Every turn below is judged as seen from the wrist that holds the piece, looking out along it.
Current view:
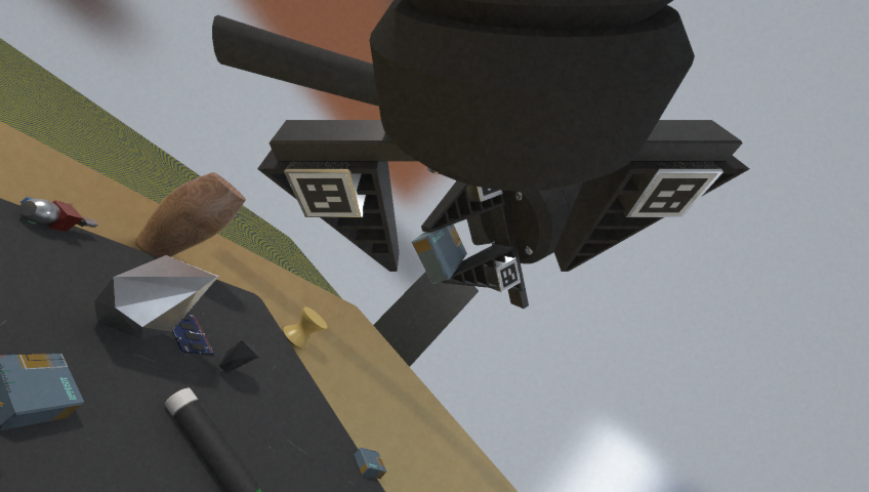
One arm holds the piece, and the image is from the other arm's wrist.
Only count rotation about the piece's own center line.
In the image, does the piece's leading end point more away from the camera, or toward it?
Toward
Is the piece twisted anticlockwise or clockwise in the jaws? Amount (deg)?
Clockwise, 11.0 deg
